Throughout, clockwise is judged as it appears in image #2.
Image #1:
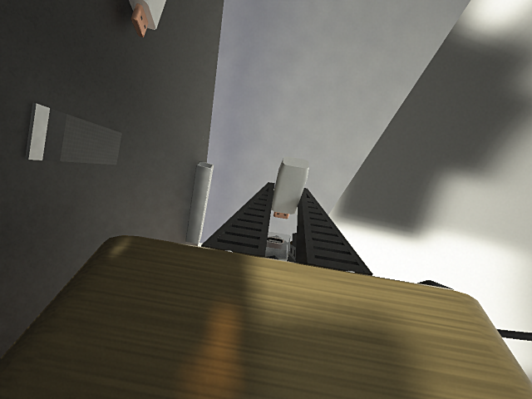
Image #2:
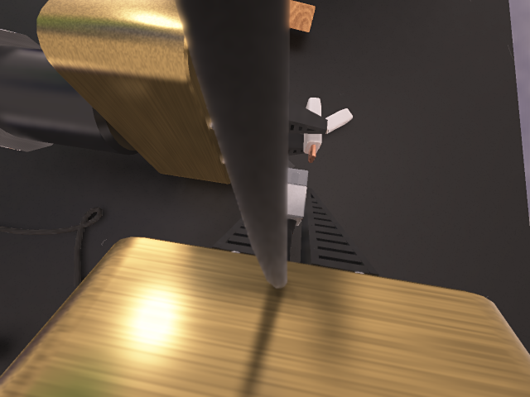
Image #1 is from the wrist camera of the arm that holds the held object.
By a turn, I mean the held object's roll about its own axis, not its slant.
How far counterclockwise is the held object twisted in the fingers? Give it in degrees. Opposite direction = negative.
-2
